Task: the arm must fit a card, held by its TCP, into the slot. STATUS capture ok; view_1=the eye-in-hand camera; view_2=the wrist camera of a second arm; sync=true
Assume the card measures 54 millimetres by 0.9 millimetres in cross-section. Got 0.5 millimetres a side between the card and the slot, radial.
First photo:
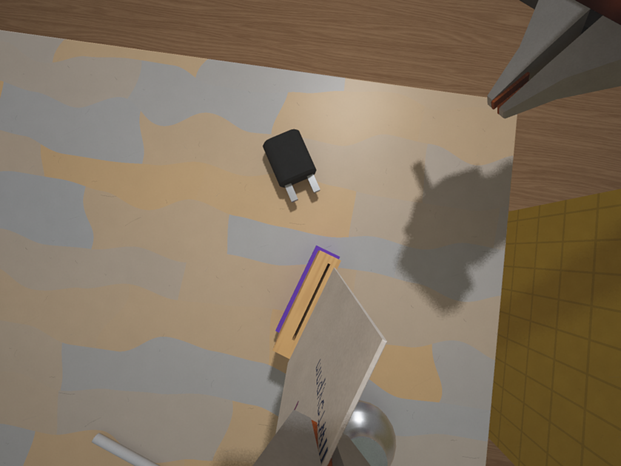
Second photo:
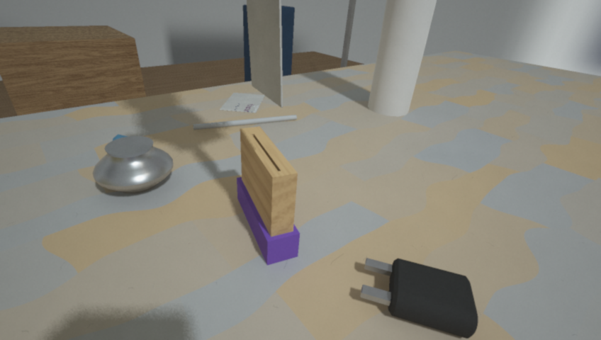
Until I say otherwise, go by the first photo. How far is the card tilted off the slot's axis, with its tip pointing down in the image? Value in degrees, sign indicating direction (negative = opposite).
-4
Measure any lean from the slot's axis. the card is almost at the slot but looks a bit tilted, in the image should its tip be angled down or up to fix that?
its tip should be angled down.
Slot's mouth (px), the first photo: (311, 301)
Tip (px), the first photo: (311, 315)
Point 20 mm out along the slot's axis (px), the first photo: (311, 308)
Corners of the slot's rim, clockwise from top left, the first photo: (327, 263), (330, 265), (294, 339), (292, 338)
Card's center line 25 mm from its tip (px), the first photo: (311, 335)
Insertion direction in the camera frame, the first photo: [0.00, 0.07, 1.00]
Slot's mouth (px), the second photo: (264, 150)
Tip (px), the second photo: (265, 95)
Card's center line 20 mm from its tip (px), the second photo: (264, 60)
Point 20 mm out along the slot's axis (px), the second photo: (264, 122)
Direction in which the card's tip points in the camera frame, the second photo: [0.00, 0.88, 0.47]
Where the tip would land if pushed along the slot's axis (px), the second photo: (264, 150)
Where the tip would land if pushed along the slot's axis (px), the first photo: (311, 301)
